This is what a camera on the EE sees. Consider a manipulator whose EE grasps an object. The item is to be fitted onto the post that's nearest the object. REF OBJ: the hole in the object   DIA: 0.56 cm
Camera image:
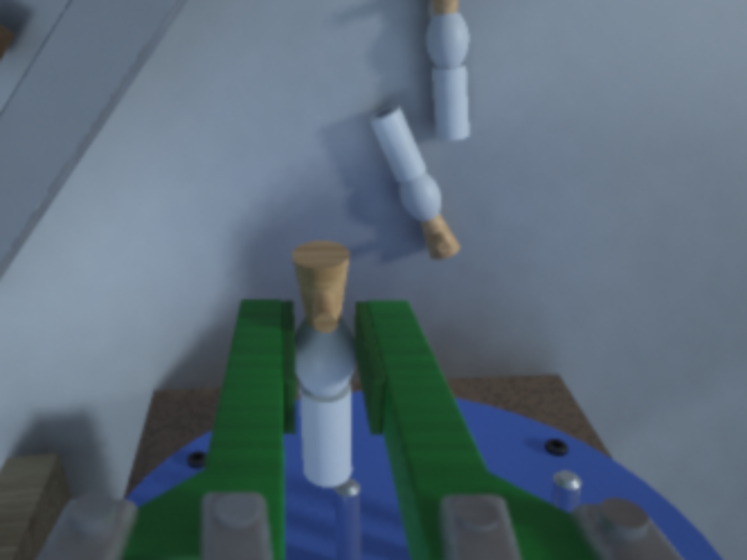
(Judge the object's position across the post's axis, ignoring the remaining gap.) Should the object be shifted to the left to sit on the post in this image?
No
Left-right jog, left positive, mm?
-3.7 mm
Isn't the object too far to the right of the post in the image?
No
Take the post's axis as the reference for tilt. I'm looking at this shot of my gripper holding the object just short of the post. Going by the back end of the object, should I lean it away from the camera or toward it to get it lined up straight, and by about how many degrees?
Away from the camera, 5°
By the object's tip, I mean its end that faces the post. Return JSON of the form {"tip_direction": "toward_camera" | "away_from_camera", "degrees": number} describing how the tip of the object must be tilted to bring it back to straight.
{"tip_direction": "toward_camera", "degrees": 5}
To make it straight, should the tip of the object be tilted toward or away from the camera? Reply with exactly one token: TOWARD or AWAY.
TOWARD
